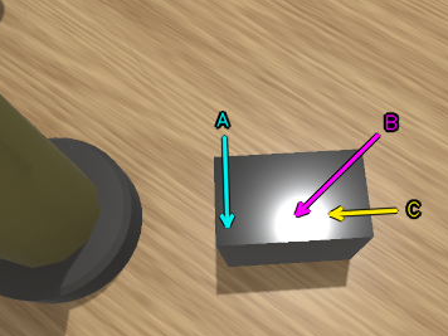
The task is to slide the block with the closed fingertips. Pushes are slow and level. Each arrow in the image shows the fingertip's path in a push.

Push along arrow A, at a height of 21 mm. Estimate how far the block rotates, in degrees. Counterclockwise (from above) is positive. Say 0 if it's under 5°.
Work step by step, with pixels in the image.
The push goes from (224, 137) to (227, 226).
In the image, it goes mostly down.
The center of mass is at (288, 213).
The push's line passes left of the center of mass.
Pushing down, left of the center of mass, turns it counterclockwise.
Answer: 38
